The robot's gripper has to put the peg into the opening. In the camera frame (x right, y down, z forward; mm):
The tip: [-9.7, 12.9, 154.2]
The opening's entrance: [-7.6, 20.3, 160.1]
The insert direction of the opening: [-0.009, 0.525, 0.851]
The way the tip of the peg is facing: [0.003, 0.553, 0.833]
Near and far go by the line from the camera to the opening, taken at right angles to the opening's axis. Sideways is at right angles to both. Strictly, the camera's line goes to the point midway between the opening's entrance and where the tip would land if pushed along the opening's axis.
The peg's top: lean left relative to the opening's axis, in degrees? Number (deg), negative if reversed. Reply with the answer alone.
0

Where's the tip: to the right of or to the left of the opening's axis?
left

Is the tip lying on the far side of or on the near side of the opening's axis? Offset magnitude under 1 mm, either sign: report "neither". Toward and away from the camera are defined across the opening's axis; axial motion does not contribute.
far side

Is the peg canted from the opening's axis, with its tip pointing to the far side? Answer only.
no
